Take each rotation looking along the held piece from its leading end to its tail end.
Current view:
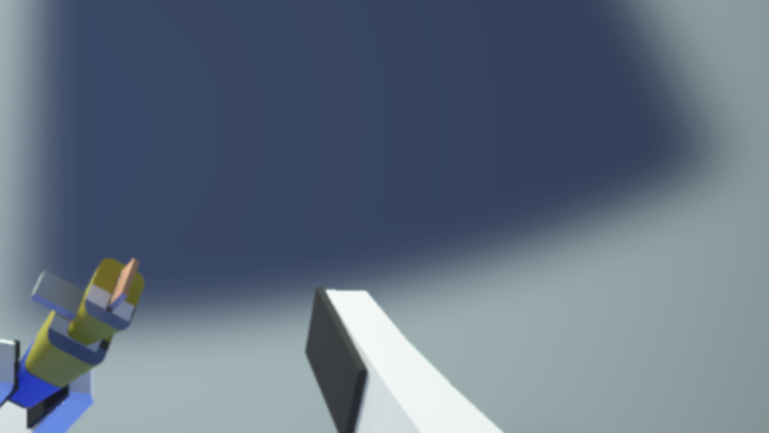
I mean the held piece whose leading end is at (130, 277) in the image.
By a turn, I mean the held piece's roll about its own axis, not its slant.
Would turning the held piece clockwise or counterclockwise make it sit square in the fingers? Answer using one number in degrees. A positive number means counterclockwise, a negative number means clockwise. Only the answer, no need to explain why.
21
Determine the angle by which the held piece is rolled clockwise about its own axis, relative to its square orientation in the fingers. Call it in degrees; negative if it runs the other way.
21
